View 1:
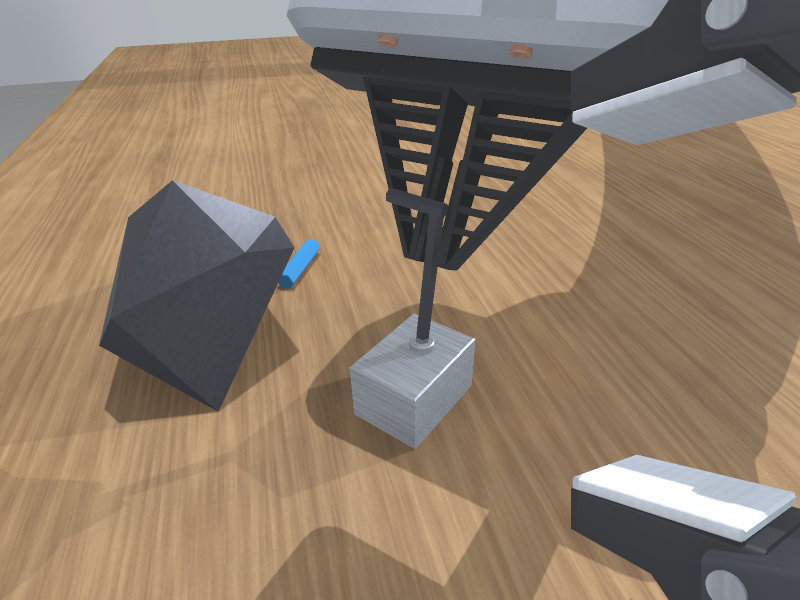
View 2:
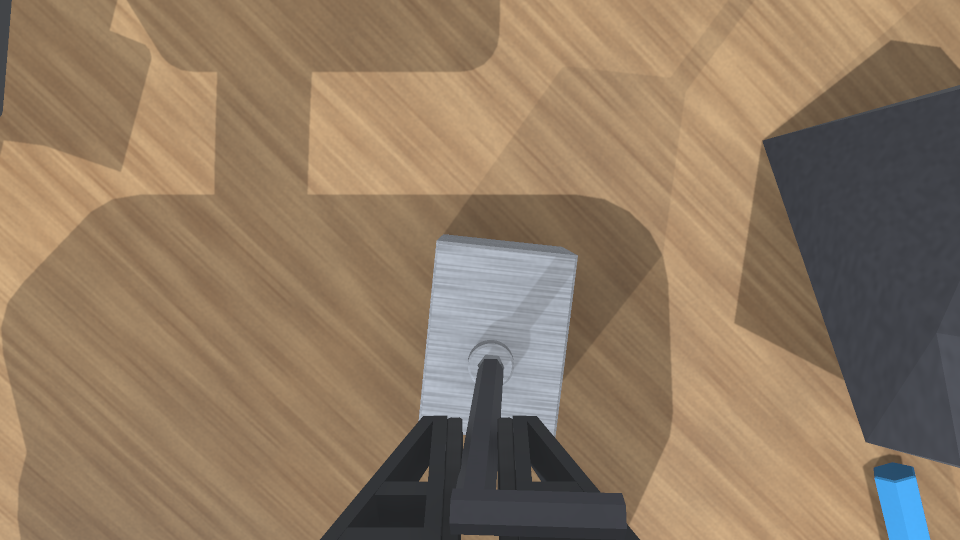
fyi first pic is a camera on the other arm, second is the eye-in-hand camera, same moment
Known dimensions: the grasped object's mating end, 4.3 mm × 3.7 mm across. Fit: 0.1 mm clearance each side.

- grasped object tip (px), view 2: (490, 369)
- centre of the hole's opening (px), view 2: (490, 366)
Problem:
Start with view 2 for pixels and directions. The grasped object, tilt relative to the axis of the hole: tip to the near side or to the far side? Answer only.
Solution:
near side
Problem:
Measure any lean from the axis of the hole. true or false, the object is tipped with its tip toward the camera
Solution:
true
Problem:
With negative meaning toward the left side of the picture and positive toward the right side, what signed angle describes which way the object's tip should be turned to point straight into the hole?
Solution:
-4°
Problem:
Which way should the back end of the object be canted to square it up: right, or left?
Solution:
It should be canted right.
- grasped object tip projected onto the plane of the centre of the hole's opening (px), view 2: (490, 367)
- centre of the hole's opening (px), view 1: (422, 339)
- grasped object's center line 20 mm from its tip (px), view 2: (484, 419)
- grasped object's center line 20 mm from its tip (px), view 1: (428, 281)
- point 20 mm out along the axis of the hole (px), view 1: (422, 286)
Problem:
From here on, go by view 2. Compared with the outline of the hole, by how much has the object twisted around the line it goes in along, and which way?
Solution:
Anticlockwise, 6°.
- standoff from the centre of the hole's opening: 1.3 mm
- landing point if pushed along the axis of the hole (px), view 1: (422, 339)
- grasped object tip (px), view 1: (422, 336)
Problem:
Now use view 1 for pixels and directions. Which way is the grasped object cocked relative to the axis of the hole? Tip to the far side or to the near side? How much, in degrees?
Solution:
near side, 2°
